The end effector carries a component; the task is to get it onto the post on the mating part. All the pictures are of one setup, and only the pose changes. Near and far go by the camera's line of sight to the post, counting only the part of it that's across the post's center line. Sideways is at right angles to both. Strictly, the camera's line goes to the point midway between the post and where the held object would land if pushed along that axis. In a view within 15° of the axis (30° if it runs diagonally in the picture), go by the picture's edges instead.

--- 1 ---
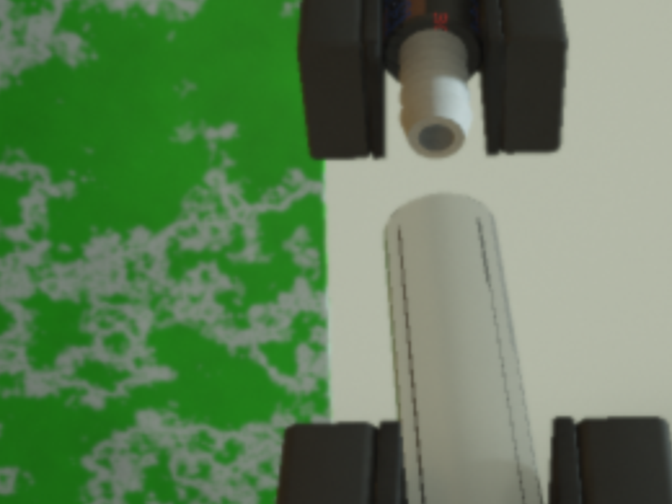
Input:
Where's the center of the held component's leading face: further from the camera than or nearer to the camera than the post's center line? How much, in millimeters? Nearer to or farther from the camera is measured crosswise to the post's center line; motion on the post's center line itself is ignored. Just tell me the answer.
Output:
Nearer, 1 mm
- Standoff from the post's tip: 19 mm

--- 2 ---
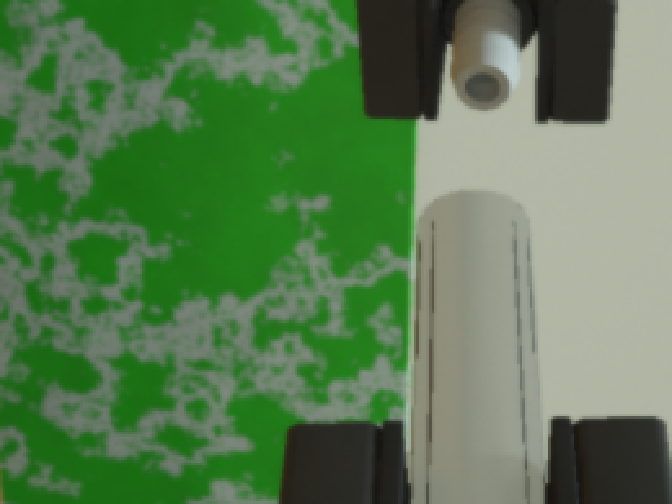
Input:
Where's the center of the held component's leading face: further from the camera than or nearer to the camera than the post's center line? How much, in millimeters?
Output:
Further, 3 mm
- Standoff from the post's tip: 28 mm

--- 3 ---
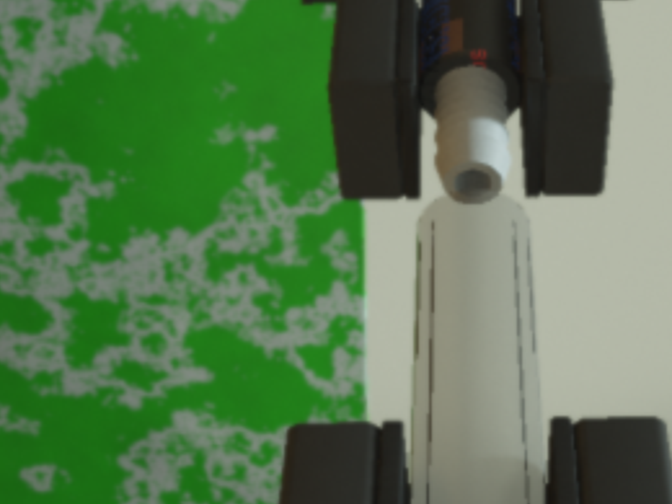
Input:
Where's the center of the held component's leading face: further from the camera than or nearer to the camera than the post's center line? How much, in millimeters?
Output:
0 mm
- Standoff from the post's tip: 8 mm

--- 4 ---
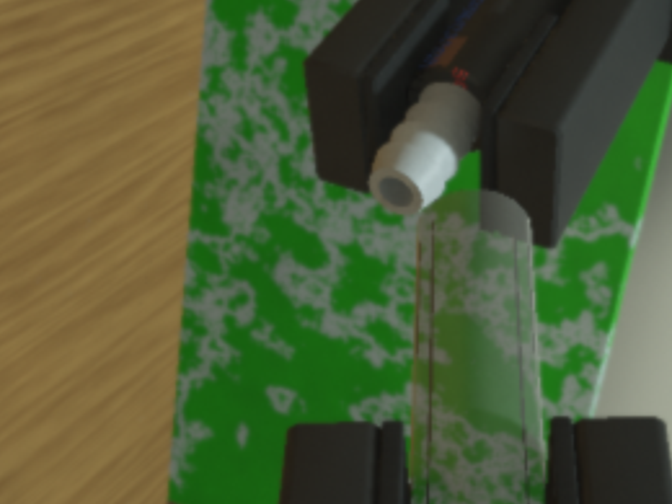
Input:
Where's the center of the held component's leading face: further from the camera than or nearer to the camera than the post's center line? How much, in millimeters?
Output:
Nearer, 6 mm
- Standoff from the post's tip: 3 mm

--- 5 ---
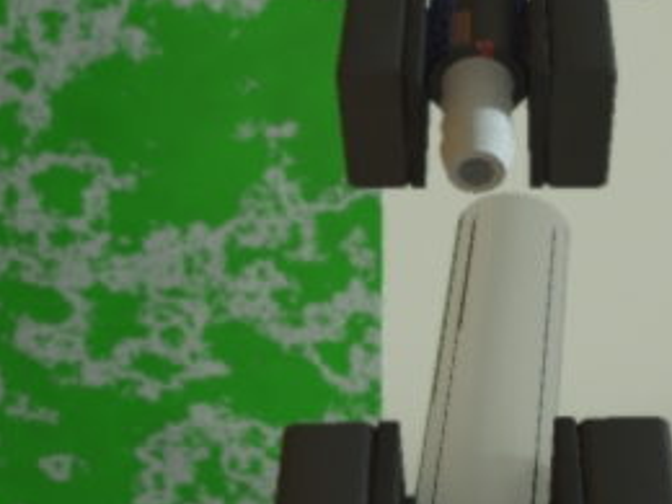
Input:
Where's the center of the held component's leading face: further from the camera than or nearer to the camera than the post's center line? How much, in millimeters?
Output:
0 mm
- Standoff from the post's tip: 11 mm

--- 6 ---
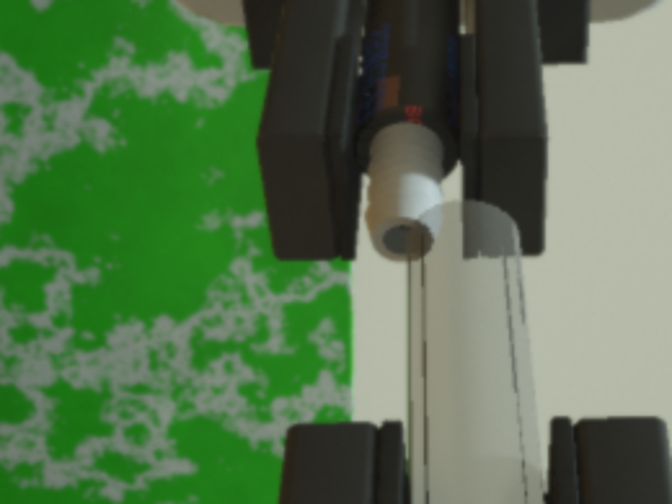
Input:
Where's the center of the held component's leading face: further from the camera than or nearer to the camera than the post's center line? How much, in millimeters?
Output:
Nearer, 1 mm
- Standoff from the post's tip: 0 mm

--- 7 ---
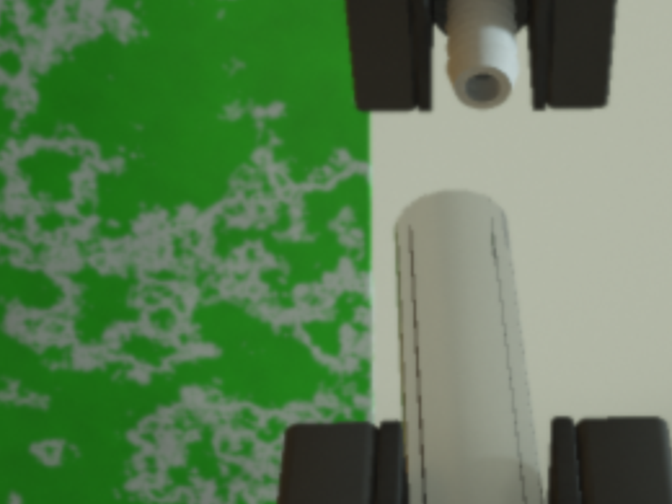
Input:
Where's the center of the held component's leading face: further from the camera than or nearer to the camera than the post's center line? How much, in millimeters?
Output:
Further, 4 mm
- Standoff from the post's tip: 23 mm

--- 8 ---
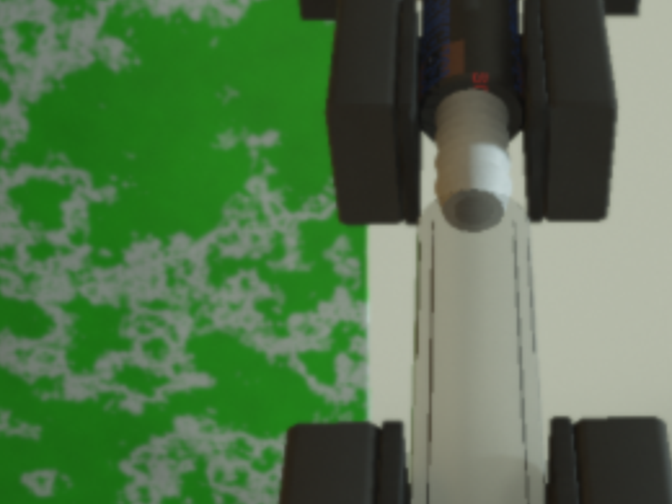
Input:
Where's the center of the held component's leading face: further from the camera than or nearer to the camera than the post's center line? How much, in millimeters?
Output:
0 mm
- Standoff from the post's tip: 3 mm
